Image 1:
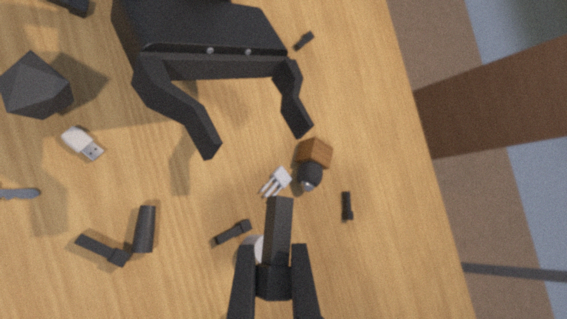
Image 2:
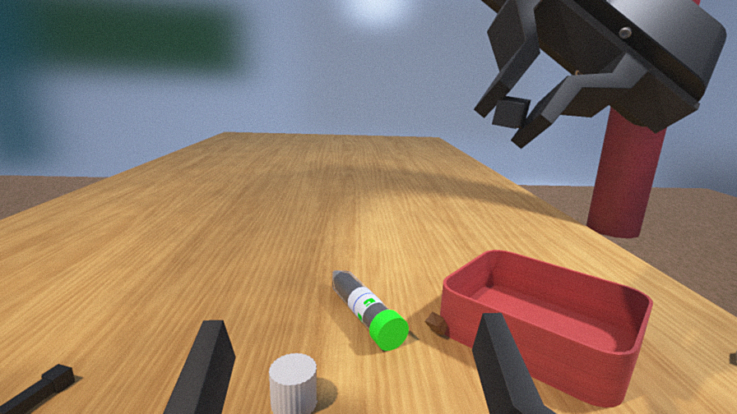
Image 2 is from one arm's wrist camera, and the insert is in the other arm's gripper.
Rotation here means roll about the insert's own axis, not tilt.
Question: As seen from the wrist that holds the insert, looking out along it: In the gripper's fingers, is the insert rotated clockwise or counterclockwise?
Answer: clockwise

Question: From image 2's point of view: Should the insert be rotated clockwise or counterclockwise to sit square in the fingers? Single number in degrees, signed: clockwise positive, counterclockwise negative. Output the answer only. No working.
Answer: +29

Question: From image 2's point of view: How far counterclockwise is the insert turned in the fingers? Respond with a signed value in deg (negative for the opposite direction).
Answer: +29
